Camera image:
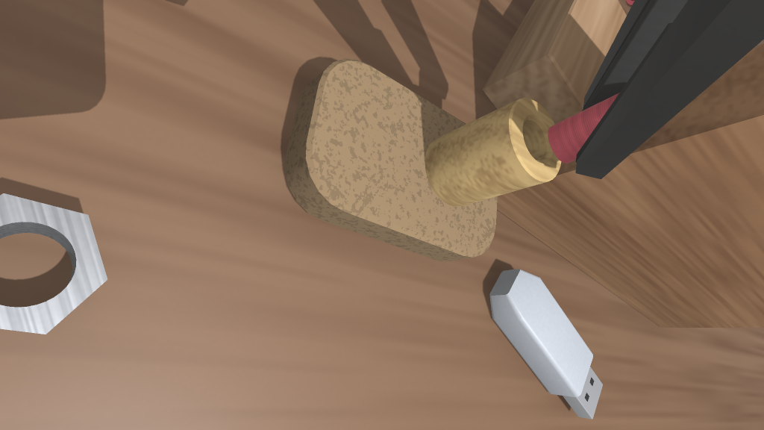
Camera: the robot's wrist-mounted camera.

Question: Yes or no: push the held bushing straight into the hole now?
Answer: No. Swing the held bushing's back end 5° down in the image and 5° closer to the camera, pivoting on its tip. Shift the held bushing 2.5 mm up in the image and 3.9 mm closer to the camera. Then guide it straight in.
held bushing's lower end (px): x=559, y=144
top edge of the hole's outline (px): x=531, y=118
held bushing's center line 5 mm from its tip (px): x=583, y=133
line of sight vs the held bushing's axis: 67°
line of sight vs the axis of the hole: 60°
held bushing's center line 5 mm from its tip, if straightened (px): x=583, y=136
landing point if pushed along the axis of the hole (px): x=552, y=147
